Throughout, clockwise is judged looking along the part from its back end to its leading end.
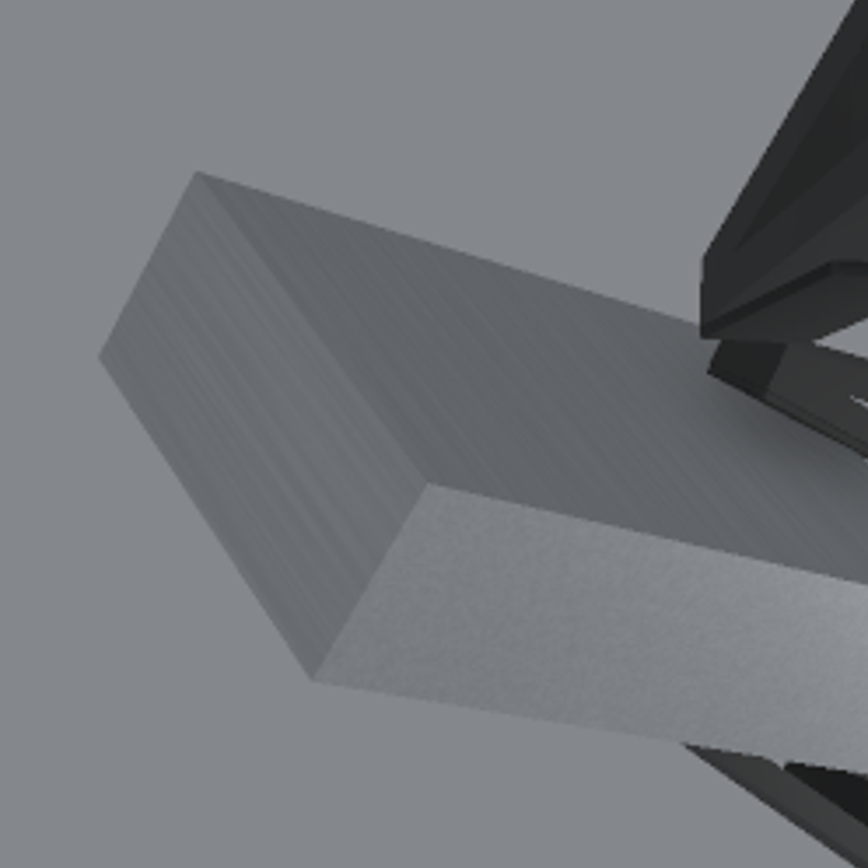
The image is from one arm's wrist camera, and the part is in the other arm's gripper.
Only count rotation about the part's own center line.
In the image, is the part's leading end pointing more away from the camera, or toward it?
toward

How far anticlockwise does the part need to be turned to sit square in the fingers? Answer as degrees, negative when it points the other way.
-18.0
